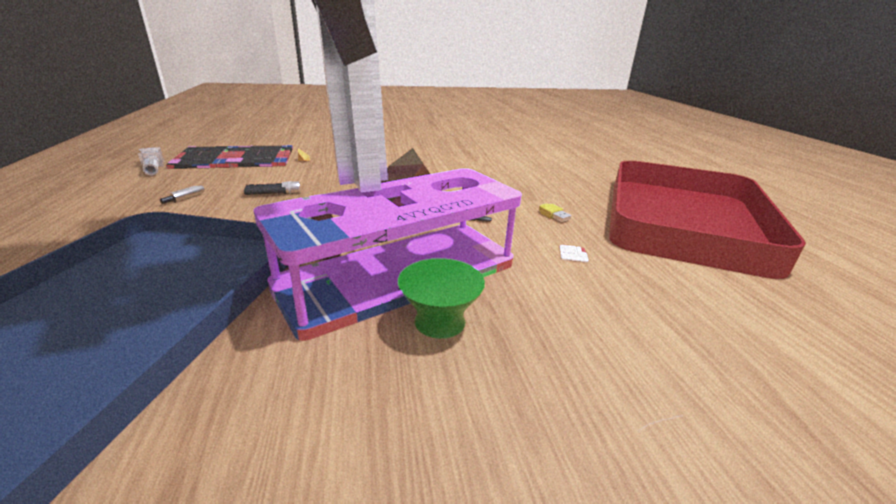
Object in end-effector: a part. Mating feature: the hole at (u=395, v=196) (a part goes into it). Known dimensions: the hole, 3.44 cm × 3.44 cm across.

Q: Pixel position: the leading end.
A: [366, 184]

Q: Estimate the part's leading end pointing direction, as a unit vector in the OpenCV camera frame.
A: [0.01, 0.91, 0.42]

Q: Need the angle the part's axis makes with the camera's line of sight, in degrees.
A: 75

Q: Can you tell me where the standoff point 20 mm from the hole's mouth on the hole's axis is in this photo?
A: [394, 166]

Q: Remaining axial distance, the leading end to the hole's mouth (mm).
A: 2.0 mm

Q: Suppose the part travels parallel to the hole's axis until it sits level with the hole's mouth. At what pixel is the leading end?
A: [366, 187]

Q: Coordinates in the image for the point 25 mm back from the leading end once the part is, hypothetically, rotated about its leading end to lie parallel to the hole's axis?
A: [364, 148]

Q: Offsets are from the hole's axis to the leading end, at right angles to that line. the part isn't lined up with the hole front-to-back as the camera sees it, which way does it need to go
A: forward, toward the camera

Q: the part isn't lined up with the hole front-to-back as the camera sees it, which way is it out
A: back, away from the camera

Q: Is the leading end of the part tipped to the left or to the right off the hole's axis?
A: right

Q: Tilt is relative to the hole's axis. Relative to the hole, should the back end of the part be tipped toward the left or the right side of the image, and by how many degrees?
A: Toward the right side, 2 degrees

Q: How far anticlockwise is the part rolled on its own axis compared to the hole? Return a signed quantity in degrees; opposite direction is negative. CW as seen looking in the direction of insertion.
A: -14

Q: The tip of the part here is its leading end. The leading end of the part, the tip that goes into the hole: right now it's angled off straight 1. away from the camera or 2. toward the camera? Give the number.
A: 2

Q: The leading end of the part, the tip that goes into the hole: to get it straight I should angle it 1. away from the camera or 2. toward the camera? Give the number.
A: 1

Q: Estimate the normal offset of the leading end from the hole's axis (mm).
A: 25.5
